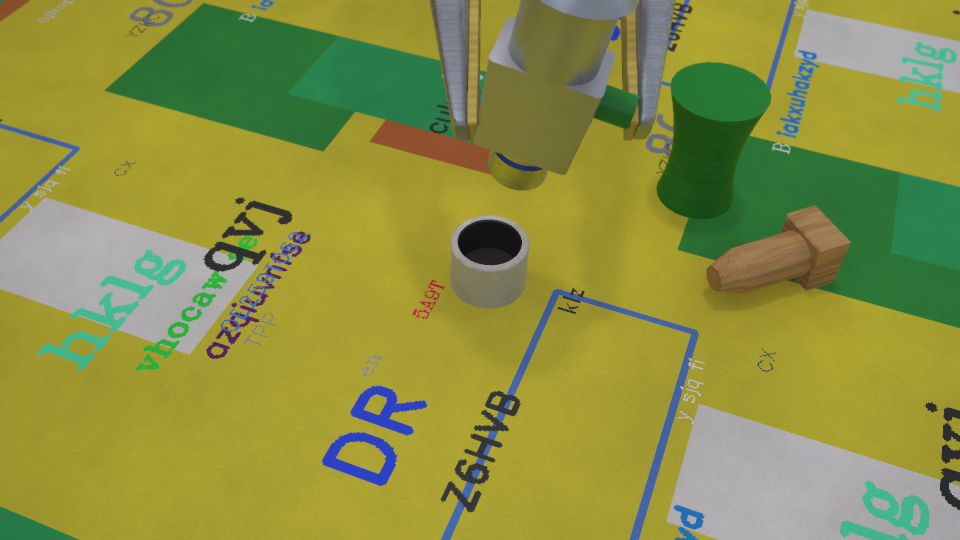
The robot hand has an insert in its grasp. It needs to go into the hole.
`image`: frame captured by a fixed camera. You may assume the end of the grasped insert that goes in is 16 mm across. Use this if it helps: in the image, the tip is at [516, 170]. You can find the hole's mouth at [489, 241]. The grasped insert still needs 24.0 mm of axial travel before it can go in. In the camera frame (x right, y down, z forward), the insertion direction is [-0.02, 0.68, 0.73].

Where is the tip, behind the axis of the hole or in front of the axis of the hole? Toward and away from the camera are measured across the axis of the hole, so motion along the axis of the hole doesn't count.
behind
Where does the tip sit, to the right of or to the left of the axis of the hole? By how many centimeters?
right, 0.63 cm
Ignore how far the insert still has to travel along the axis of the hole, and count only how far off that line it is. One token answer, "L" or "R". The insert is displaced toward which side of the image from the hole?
R
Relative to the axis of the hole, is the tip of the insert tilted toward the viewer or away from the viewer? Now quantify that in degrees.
away, 0.8°
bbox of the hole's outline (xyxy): [459, 220, 520, 264]
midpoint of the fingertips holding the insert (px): [551, 132]
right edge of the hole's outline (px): [520, 243]
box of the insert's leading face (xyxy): [488, 151, 543, 190]
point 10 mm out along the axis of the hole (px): [490, 216]
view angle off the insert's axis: 49.6°
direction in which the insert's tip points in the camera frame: [-0.21, 0.65, 0.73]
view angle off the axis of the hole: 44.8°
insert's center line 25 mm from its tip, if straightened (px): [521, 93]
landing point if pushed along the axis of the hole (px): [512, 234]
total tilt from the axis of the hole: 11.1°
